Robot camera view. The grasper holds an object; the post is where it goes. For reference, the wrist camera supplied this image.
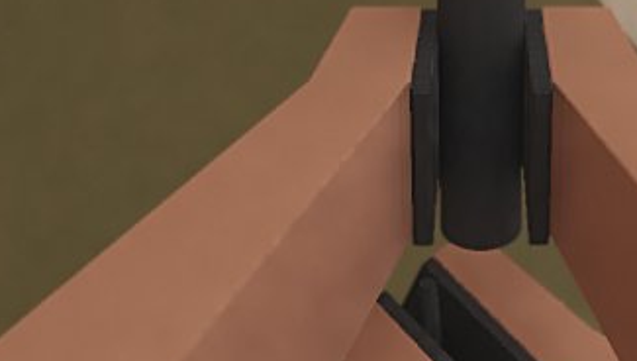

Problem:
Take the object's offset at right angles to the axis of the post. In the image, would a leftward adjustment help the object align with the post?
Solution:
Yes

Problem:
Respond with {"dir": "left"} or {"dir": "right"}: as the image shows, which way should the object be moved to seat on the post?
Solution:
{"dir": "left"}

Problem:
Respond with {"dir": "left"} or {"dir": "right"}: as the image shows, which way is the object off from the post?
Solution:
{"dir": "right"}
